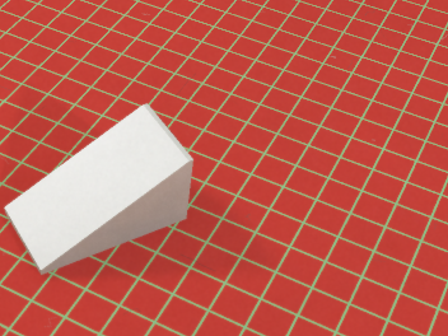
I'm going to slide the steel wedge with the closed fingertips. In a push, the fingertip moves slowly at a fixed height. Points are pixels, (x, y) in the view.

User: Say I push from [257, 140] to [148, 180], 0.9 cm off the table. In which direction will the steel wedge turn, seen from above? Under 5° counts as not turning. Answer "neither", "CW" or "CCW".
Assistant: neither

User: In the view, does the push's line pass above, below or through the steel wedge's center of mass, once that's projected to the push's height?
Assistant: Through it

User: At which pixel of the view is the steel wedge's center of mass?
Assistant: [115, 188]
